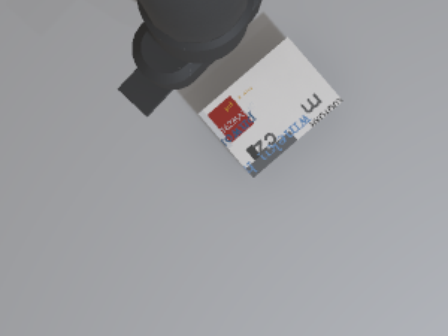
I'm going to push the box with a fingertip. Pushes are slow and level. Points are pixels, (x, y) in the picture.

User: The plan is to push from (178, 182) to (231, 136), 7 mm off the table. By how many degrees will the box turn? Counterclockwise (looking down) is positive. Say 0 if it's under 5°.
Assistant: 0
